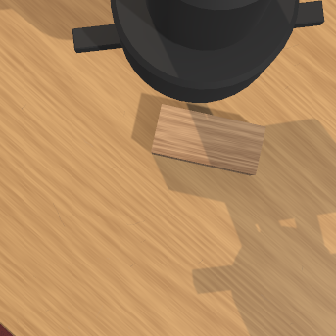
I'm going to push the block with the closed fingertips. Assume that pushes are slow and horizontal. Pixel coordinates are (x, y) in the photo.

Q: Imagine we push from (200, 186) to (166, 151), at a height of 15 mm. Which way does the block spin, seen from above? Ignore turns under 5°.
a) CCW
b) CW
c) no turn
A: b
